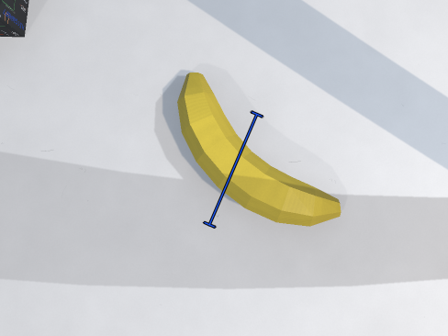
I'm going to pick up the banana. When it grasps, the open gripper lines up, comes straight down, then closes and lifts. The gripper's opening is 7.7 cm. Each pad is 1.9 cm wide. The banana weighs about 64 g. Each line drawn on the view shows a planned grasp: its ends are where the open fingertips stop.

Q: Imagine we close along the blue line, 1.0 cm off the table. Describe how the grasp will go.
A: It's held firmly, and lifts cleanly.
